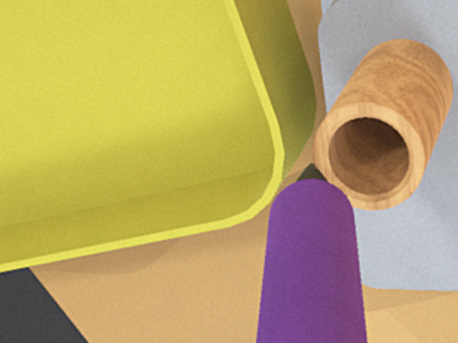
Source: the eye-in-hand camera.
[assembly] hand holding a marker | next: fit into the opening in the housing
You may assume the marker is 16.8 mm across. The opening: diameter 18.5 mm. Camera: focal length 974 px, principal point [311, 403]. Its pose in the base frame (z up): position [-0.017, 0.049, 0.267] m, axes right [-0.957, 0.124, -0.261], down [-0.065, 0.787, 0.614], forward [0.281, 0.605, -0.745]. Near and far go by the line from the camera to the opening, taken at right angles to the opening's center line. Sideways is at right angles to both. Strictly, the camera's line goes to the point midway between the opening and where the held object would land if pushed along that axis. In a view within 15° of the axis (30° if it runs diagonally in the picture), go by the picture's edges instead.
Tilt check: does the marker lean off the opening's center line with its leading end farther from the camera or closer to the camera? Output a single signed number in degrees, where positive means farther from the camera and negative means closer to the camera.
+14
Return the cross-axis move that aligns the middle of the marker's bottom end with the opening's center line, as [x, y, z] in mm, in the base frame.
[-12.9, -1.5, 0.0]
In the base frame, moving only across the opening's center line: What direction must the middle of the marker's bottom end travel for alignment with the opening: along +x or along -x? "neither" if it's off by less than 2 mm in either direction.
-x
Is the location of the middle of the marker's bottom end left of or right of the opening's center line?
Left
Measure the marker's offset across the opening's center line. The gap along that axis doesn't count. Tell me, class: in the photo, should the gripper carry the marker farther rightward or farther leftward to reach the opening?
It should carry it farther rightward.
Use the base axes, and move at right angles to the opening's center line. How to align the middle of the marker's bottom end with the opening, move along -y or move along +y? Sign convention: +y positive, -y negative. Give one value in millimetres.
-1.5
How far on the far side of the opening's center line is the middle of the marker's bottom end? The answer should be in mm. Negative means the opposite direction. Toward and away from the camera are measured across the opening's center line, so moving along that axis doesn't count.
+8.3
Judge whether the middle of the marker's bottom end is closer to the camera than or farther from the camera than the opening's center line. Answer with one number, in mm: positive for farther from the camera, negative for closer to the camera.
+8.3
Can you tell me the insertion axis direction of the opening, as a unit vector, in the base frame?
[0.00, 0.00, -1.00]
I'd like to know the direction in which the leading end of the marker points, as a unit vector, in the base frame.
[0.27, 0.11, -0.96]
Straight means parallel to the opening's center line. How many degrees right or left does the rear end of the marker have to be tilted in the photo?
10° left.
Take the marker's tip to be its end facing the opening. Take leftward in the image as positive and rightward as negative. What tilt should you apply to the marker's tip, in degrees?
-10°
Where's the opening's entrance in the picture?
[367, 159]
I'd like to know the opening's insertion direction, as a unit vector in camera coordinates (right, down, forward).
[0.26, -0.61, 0.74]
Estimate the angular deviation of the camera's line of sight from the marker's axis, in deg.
18°
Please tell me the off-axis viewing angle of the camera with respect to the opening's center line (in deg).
28°
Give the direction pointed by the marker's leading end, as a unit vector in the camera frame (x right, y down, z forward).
[0.00, -0.52, 0.85]
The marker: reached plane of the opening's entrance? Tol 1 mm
Yes
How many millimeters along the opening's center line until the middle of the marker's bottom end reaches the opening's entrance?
0.4 mm
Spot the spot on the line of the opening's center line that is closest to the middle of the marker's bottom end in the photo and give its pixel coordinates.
[366, 160]
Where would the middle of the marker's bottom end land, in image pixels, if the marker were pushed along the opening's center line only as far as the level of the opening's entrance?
[312, 165]
